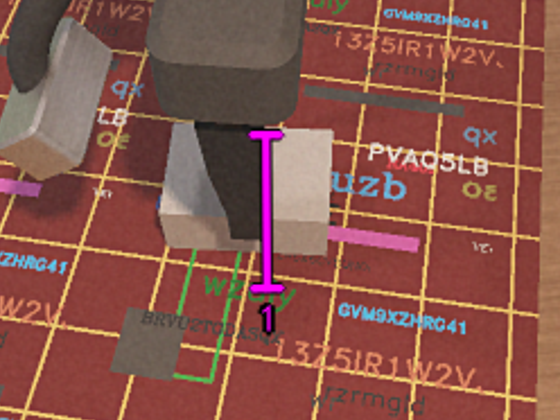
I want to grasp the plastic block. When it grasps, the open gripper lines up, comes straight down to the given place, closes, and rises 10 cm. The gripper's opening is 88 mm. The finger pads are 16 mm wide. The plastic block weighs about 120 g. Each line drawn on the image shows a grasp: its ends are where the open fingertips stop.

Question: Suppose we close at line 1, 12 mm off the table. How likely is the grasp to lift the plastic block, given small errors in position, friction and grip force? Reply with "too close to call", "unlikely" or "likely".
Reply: likely
